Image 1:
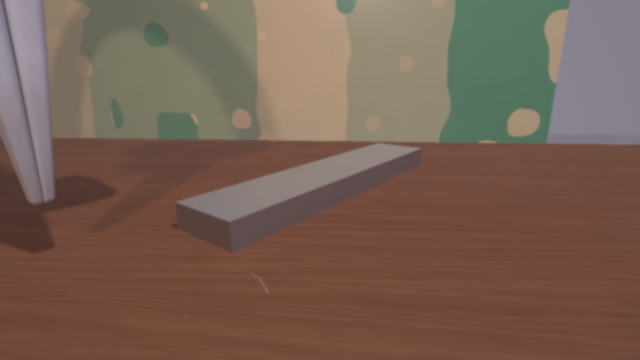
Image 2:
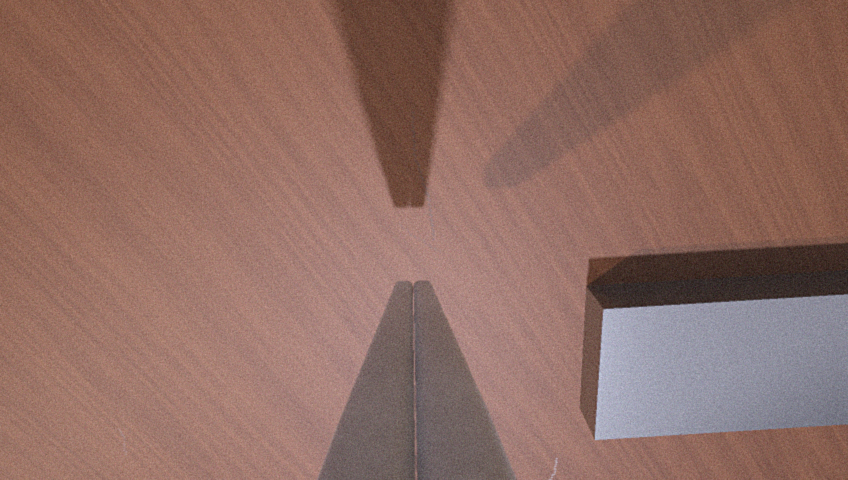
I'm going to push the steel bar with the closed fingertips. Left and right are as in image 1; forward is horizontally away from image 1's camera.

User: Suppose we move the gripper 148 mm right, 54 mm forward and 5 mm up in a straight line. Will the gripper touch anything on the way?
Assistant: No.
